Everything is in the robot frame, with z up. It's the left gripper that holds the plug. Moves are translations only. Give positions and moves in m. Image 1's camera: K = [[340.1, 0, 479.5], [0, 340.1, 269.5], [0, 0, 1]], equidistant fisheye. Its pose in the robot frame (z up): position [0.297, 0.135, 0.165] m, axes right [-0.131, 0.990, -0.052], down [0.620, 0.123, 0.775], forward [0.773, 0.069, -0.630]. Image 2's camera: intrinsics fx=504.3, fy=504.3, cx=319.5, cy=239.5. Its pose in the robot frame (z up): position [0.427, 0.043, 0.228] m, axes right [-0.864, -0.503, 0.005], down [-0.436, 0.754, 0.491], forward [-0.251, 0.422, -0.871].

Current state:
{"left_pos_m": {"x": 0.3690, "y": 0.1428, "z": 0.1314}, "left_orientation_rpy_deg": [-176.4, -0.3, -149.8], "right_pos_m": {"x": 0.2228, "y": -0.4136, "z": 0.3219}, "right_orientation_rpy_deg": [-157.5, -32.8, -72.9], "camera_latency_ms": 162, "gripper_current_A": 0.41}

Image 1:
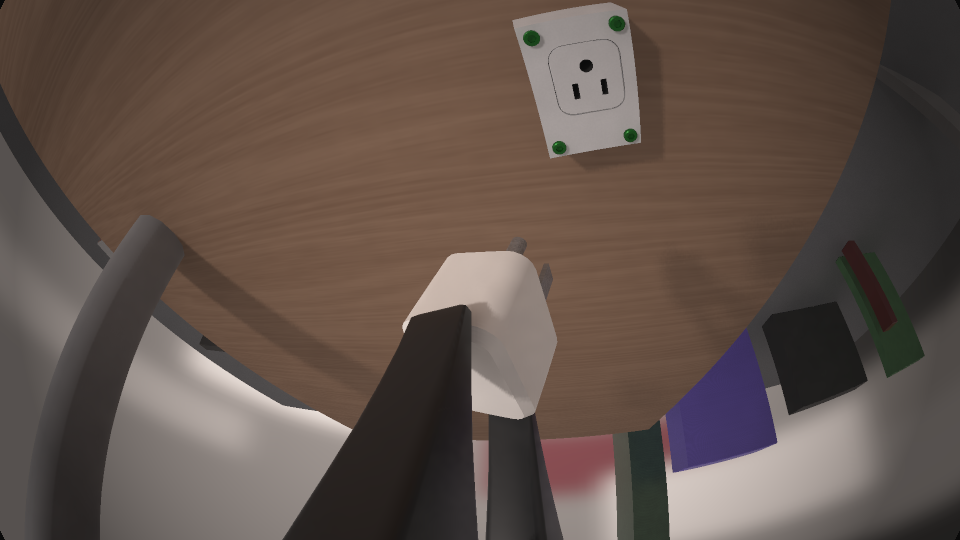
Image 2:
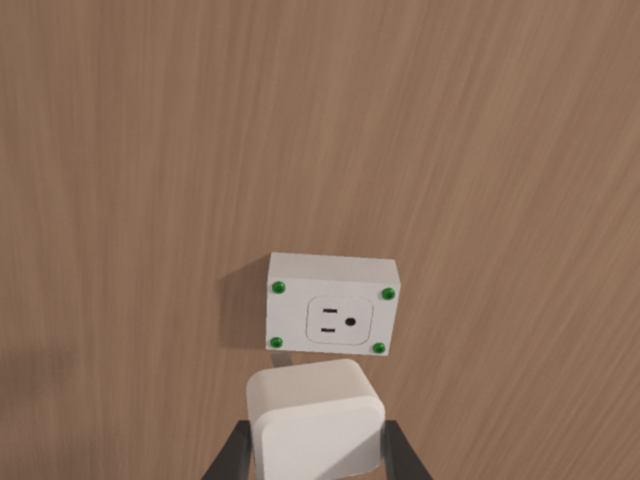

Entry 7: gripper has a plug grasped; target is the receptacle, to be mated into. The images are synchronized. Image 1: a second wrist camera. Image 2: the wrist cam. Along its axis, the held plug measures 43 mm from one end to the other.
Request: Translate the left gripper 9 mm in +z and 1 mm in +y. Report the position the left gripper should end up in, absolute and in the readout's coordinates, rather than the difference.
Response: {"x": 0.3690, "y": 0.1438, "z": 0.1404}

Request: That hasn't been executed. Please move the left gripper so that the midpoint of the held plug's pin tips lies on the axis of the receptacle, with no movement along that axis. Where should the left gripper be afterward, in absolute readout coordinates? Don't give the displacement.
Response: {"x": 0.3334, "y": 0.1666, "z": 0.1314}
